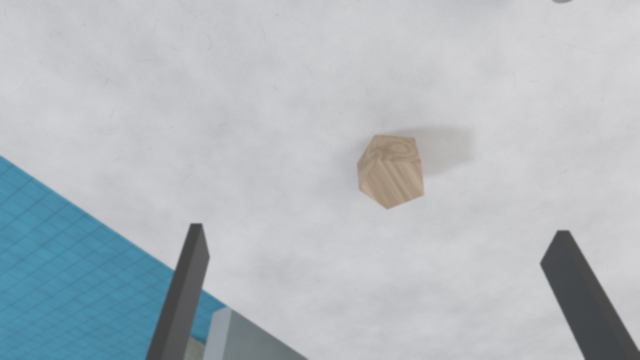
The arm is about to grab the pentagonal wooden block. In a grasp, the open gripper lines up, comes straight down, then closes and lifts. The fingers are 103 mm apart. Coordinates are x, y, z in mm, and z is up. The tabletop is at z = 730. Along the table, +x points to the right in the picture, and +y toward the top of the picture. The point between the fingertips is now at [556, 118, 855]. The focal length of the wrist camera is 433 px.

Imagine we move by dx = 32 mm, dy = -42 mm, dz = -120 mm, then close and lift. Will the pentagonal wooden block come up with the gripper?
No.

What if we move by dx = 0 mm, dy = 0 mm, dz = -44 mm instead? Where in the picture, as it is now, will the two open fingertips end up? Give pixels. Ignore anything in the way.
[230, 152] and [501, 157]

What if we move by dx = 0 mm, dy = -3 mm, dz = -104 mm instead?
[252, 83] and [462, 87]

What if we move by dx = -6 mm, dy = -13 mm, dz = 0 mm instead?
[195, 266] and [514, 272]

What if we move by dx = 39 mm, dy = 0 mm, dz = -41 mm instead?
[333, 156] and [607, 162]

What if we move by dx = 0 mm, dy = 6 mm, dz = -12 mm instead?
[212, 196] and [538, 202]

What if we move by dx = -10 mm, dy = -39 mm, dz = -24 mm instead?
[211, 259] and [466, 264]

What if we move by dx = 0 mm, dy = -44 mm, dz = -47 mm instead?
[245, 226] and [473, 230]
